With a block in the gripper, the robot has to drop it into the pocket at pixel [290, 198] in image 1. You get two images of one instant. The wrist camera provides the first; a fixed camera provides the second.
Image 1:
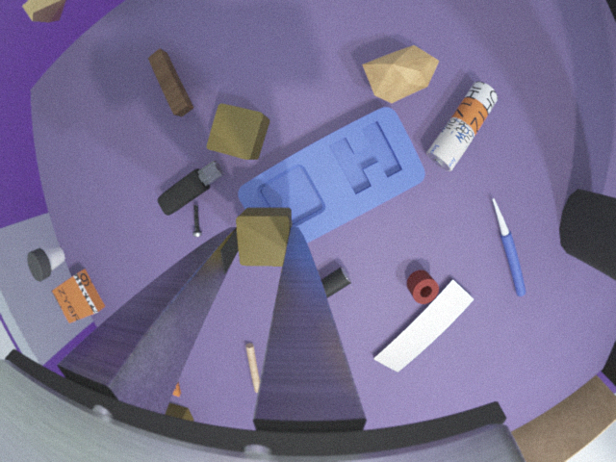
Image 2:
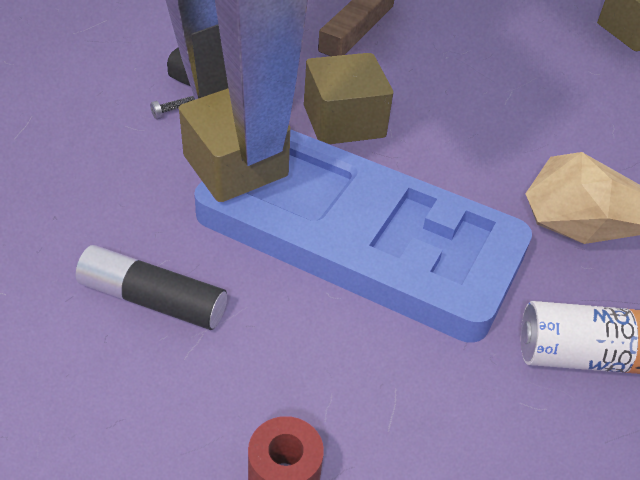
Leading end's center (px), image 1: [268, 230]
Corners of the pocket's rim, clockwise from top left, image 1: [258, 190], [299, 165], [324, 208], [282, 230]
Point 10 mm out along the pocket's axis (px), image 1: [289, 201]
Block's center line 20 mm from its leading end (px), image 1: [264, 240]
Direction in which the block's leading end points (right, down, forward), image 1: [0.00, -0.30, 0.95]
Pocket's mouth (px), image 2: [299, 178]
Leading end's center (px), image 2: [235, 163]
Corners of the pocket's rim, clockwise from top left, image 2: [284, 141], [354, 169], [316, 218], [242, 187]
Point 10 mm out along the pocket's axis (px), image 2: [300, 158]
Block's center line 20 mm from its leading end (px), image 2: [234, 124]
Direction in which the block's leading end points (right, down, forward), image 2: [-0.06, 0.64, 0.77]
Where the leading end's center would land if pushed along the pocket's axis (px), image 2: [235, 173]
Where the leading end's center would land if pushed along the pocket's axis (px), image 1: [270, 228]
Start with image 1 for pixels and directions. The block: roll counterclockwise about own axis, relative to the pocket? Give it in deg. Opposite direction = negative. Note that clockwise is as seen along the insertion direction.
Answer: -30
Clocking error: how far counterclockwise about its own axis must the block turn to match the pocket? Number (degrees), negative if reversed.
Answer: +30
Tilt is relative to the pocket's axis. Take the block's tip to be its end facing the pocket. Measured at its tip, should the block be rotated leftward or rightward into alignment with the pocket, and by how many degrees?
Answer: Rightward, 3°
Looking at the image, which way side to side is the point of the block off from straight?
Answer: Left
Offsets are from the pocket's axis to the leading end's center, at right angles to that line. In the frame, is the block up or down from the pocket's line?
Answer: It's down from the line in the frame.
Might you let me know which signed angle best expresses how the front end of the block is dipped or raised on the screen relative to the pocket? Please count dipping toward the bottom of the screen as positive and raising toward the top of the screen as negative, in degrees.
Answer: -2°
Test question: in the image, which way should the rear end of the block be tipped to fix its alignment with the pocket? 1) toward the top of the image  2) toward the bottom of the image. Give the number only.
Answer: 1
